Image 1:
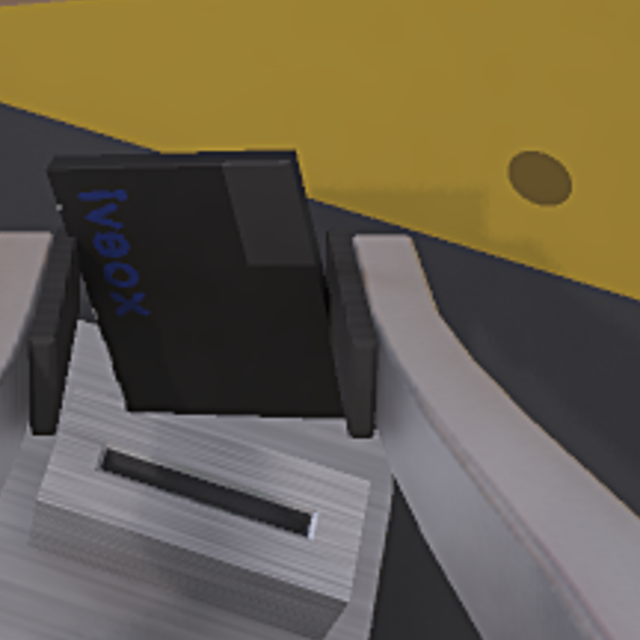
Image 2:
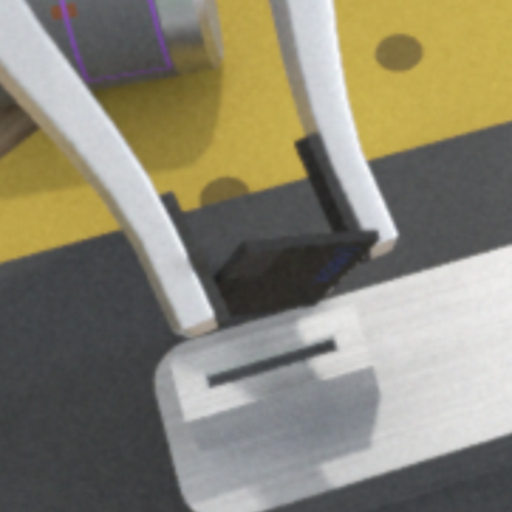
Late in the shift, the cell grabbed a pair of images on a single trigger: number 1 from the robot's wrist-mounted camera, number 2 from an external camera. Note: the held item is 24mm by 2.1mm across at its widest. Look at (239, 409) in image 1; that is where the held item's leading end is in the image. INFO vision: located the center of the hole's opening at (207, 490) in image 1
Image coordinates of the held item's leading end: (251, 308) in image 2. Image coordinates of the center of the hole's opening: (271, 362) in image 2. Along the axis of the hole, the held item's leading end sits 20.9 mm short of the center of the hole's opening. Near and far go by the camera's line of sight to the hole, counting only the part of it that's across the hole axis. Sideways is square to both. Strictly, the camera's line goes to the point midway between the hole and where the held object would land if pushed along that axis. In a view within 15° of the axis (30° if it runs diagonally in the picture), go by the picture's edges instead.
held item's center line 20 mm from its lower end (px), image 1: (196, 258)
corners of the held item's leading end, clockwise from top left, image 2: (185, 310), (312, 296), (314, 307), (188, 321)
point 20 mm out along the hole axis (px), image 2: (252, 311)
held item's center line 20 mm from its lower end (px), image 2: (289, 266)
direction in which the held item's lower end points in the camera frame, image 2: [-0.51, 0.35, 0.78]
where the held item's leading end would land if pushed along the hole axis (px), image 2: (270, 361)
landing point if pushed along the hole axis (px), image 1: (207, 490)
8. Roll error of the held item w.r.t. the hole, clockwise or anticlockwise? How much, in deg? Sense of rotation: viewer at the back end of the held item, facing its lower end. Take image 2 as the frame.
1° anticlockwise
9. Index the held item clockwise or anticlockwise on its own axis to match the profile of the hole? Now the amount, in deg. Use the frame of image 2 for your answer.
1° clockwise
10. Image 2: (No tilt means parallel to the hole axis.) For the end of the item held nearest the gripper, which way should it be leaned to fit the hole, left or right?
left
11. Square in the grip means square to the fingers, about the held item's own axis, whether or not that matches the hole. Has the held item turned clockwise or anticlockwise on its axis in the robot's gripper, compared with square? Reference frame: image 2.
clockwise
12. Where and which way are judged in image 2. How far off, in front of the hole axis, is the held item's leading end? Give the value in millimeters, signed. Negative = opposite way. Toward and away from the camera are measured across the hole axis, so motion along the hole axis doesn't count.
0
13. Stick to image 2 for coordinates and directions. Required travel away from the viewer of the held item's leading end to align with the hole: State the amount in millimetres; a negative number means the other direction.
0
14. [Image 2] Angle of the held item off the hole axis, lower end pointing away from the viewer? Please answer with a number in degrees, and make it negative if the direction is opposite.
16
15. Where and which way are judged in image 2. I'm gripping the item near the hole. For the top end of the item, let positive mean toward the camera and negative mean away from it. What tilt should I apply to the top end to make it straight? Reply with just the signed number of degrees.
-16
